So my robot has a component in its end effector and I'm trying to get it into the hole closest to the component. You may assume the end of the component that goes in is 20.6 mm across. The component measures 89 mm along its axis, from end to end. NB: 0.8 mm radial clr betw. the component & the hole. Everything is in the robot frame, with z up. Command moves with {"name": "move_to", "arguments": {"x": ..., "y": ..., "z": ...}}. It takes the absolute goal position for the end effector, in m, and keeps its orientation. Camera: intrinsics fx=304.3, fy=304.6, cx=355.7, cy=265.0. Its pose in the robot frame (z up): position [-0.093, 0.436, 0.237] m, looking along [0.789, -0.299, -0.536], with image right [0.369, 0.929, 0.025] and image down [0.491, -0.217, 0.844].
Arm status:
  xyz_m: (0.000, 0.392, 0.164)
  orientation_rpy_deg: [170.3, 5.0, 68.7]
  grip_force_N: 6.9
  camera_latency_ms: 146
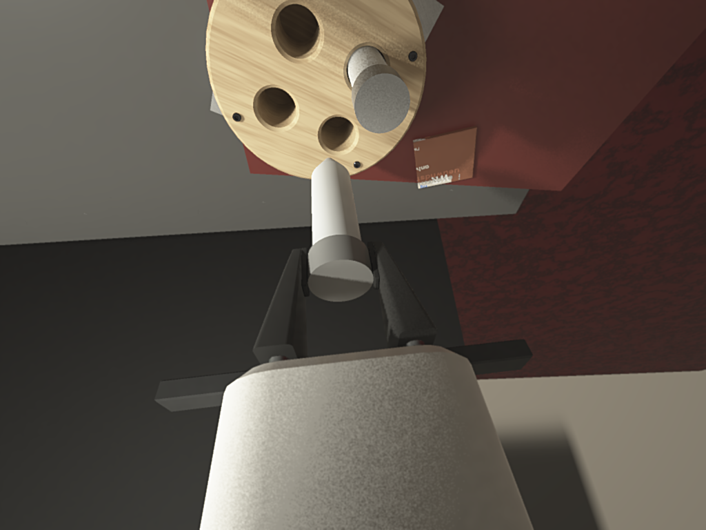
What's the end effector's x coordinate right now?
0.000
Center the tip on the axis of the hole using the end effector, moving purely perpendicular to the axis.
{"name": "move_to", "arguments": {"x": 0.001, "y": 0.400, "z": 0.163}}
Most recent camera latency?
146 ms
